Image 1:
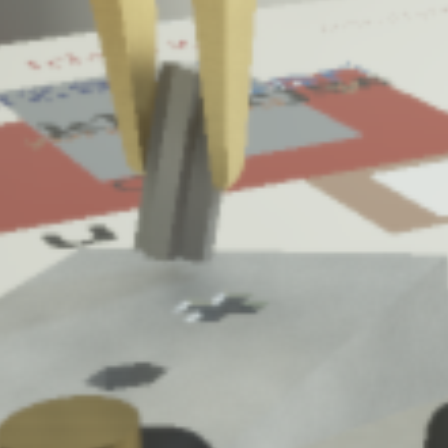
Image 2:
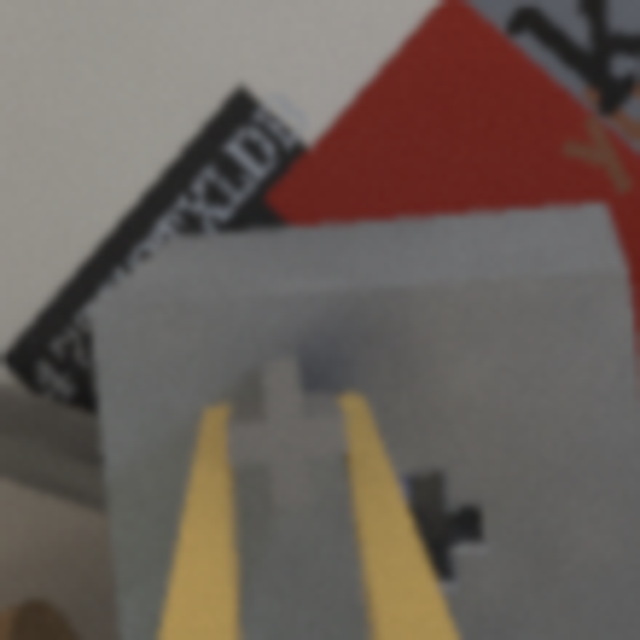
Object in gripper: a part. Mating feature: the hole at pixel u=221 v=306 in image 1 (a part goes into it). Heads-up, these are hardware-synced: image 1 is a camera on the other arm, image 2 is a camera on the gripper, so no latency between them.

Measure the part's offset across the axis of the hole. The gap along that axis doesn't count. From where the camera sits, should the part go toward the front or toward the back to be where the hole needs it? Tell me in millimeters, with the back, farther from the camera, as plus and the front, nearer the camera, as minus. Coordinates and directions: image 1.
-19 mm
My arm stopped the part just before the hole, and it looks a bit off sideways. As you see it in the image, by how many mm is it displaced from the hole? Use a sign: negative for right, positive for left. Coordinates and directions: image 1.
+6 mm
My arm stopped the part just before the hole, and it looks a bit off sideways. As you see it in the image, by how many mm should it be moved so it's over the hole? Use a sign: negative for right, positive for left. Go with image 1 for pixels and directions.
-6 mm
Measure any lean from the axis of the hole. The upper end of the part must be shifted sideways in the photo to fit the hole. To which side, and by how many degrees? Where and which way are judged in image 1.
Left, 14°
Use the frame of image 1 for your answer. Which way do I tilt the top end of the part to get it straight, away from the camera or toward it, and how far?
Toward the camera, 5 degrees
